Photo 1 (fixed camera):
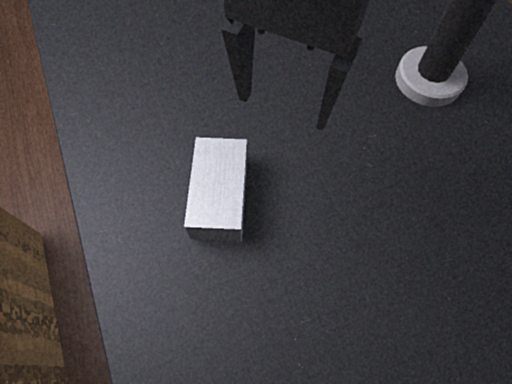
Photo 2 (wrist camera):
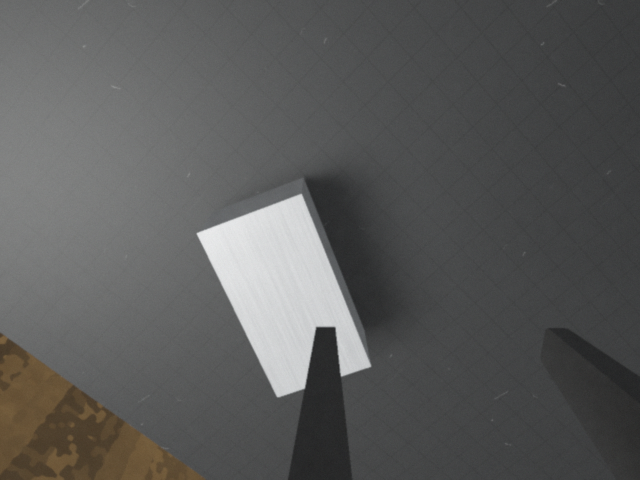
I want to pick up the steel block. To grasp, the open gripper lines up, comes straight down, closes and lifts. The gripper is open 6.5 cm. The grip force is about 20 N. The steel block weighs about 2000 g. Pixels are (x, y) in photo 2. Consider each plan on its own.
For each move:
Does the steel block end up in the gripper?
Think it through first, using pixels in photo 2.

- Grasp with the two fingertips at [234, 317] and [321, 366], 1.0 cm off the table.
Way in: clear.
The fingers overlap it by 3.2 cm from their tips.
They meet a corner or a slope.
That's too steep for friction to hold.
Answer: No.

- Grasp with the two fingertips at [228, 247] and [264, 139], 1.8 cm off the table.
Way in: a finger hits the steel block at [214, 268].
Answer: No.
